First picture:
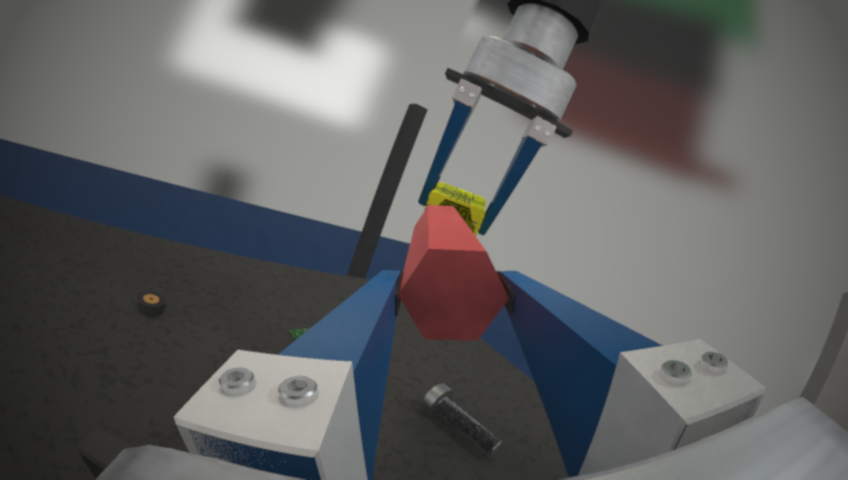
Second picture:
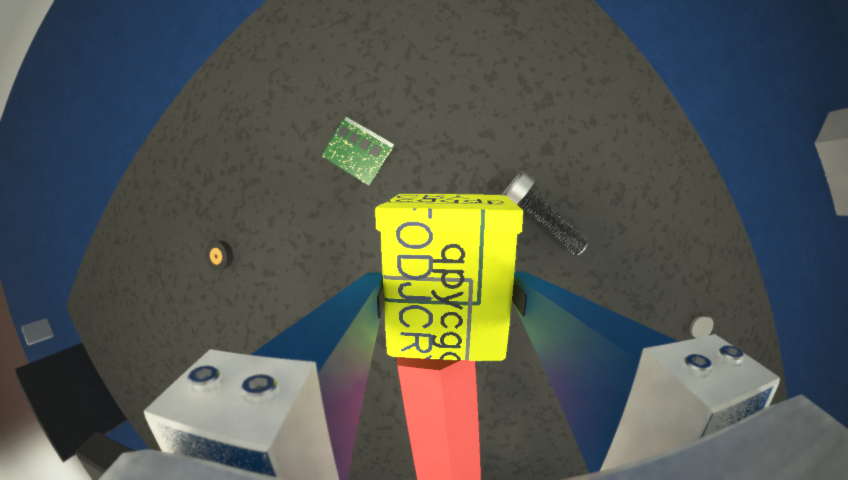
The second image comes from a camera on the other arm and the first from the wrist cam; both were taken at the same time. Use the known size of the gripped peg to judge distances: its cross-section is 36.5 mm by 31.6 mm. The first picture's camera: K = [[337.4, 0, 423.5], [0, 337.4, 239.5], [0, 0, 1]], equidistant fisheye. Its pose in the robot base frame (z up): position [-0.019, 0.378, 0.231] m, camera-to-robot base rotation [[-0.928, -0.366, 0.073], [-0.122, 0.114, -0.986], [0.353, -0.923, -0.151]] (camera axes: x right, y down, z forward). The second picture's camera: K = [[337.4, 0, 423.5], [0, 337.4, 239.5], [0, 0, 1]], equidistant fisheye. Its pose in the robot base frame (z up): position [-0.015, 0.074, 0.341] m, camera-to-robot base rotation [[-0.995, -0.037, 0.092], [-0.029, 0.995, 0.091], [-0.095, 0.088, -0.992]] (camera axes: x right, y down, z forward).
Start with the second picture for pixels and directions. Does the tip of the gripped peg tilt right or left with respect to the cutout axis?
left

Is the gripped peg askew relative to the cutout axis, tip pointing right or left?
left
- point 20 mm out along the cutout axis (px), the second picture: [446, 372]

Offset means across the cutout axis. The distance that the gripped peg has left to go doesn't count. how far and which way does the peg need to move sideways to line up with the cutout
6.1 mm right

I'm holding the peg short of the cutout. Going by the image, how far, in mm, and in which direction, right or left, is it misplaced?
6.1 mm, left
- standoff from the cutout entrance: 0.0105 m
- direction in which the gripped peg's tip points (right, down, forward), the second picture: [-0.11, -0.99, -0.12]
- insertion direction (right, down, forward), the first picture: [0.16, -0.27, 0.95]
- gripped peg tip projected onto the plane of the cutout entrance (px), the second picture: [433, 329]
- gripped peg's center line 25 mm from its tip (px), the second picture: [438, 398]
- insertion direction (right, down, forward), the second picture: [-0.01, -0.97, -0.24]
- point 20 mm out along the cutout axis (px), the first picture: [447, 230]
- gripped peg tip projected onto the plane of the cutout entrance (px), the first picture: [441, 224]
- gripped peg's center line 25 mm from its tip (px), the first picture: [440, 233]
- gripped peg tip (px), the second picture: [433, 350]
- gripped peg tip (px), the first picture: [439, 227]

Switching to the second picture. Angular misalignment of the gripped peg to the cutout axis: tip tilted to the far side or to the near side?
far side

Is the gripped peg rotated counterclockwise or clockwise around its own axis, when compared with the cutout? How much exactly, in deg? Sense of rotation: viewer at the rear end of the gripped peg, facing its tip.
17° counterclockwise
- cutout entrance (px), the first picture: [450, 223]

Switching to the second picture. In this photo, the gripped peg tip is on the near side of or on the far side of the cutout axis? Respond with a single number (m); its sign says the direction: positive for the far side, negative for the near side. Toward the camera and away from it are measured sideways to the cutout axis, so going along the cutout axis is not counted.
0.0031

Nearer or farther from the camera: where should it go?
nearer
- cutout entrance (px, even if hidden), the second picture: [448, 333]

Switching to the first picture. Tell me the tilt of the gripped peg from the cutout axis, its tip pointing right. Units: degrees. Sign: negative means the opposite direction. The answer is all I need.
-9

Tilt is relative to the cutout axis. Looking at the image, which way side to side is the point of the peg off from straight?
Left

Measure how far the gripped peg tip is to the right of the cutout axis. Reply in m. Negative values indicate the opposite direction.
-0.0068
